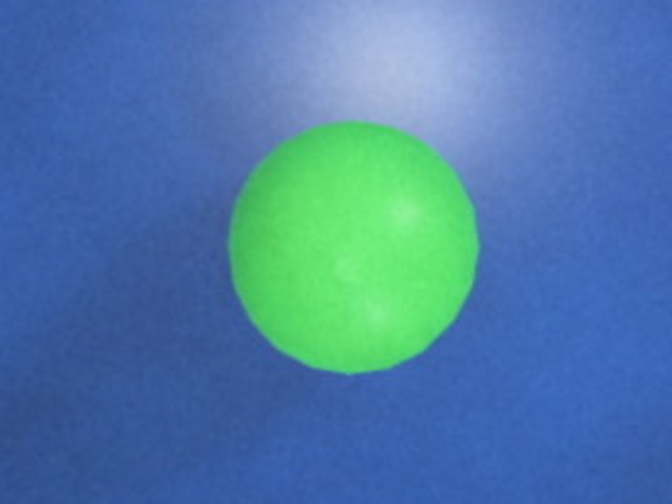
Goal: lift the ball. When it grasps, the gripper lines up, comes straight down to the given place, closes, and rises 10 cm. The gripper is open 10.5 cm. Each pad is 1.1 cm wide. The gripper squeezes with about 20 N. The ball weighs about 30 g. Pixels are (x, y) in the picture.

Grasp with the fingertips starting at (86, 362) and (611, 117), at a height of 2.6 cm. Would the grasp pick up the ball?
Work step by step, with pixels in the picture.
Way in: clear.
The fingers overlap it by 1.9 cm from their tips.
Width at the pads: 4.3 cm
Once gripped, the pads press on it about 10° from head-on.
Weight: about 30 g
Center of mass: (353, 244), 0.2 cm horizontally from the middle of where it's gripped
The pads can hold that.
Answer: Yes.
